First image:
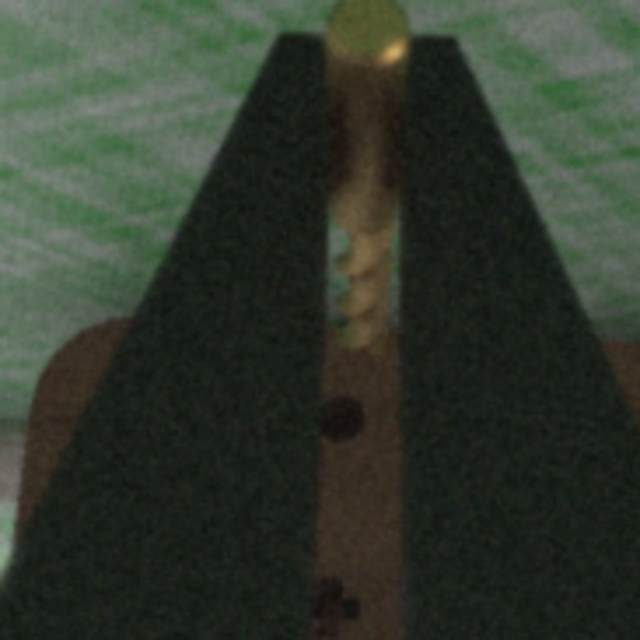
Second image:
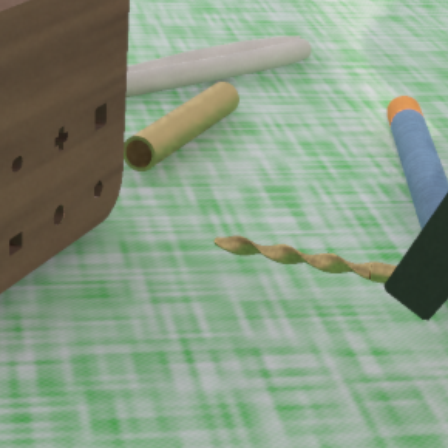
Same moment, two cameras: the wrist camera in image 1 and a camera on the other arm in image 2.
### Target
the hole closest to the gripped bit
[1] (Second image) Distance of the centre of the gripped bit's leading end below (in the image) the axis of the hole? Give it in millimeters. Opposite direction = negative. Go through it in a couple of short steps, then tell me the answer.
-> Leading end at [217, 241], hole at [59, 215]
Gap along the axis ≈ 33.5 mm
Pushed straight in, it lands at [55, 203]
Its miss has a component of 10.9 px up in the image
Scale that way ≈ 5.37 px/mm
Offset = 10.9 / 5.37 = 2.0 mm
So: -2.0
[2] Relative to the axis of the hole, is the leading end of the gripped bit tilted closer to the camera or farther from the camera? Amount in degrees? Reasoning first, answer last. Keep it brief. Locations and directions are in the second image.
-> If it were straight, the gripped bit would be seen about 69° from end-on
It's seen about 68° from end-on
Its rear end leans 69 - 68 = 1° closer to the camera, so its leading end points farther from the camera
So: 1 deg farther
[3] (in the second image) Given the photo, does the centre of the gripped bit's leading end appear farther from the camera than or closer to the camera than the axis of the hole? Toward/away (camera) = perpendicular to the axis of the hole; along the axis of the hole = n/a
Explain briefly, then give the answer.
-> The second image: leading end at [217, 241], hole at [59, 215]
The first image: leading end at [361, 341], hole at [341, 418]
Let g be the gap along the axis, d the offset away from the second image's camera, and s the offset downward in the second image
s ≈ -2.0 mm
In the second image it looks 28.5 mm out along the axis: 0.89 g + 0.46 d = 28.5
In the first image it looks 1.4 mm across the axis (right is positive): -0.86 d + 0.51 s = 1.4
Solving: g = 33.5 mm, d = -2.8 mm
So: closer
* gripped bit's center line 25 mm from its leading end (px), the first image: [363, 228]
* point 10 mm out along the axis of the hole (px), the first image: [341, 387]
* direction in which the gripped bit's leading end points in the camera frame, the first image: [-0.02, 0.35, 0.94]
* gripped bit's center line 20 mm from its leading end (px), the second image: [322, 261]
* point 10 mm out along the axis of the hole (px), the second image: [105, 226]
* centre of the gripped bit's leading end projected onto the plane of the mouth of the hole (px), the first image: [360, 456]
